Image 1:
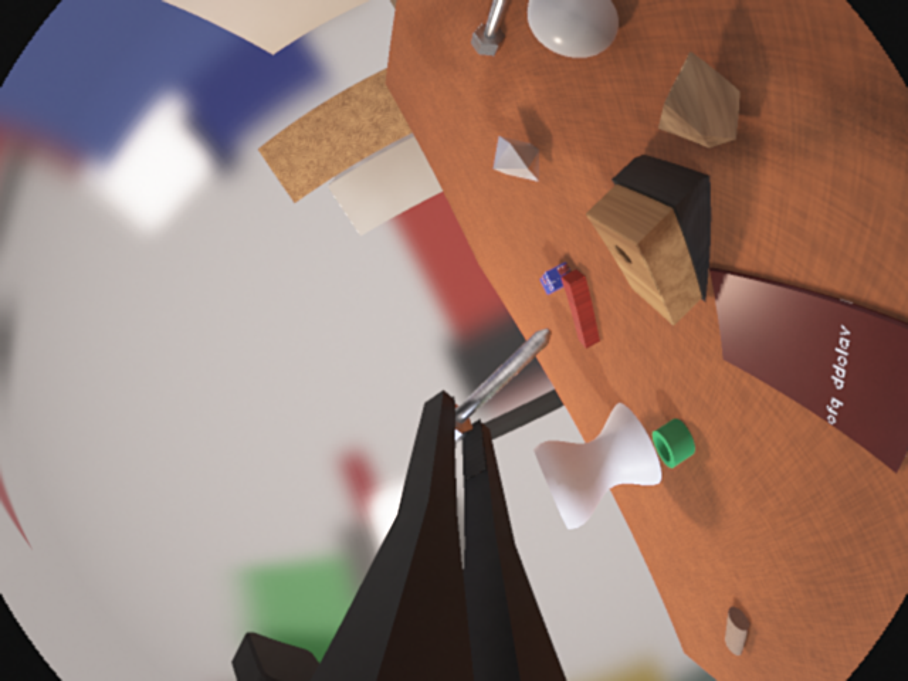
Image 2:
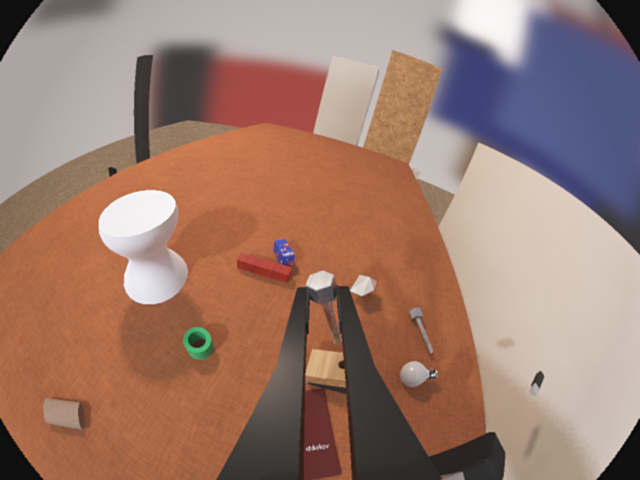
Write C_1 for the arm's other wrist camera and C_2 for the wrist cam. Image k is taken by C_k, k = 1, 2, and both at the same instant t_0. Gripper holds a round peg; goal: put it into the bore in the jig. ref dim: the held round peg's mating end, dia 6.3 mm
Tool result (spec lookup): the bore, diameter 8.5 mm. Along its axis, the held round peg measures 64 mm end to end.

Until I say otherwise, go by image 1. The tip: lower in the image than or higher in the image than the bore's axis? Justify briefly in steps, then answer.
Tip at (549, 330), bore at (623, 255)
Gap along the axis ≈ 37.2 mm
Pushed straight in, it lands at (626, 259)
Its miss has a component of 5.5 px down in the image
Scale that way ≈ 2.92 px/mm
Offset = 5.5 / 2.92 = 1.9 mm
Final answer: lower

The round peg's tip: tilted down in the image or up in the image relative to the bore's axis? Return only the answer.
up

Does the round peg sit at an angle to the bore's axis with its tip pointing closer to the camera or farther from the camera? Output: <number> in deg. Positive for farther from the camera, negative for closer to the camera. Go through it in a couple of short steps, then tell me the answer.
If it were straight, the round peg would be seen about 95° from end-on
It's seen about 100° from end-on
Its tail end leans 100 - 95 = 5° farther from the camera, so its tip points closer to the camera
Final answer: -5
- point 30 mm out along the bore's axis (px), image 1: (561, 312)
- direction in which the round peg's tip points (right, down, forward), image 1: [0.62, -0.68, -0.40]
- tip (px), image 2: (338, 343)
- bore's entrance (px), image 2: (343, 364)
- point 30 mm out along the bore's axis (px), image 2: (341, 347)
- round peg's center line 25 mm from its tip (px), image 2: (332, 323)
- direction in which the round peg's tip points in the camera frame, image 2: [0.21, 0.85, 0.48]
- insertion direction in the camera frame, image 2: [0.12, 0.84, 0.53]
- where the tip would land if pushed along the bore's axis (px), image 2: (341, 365)
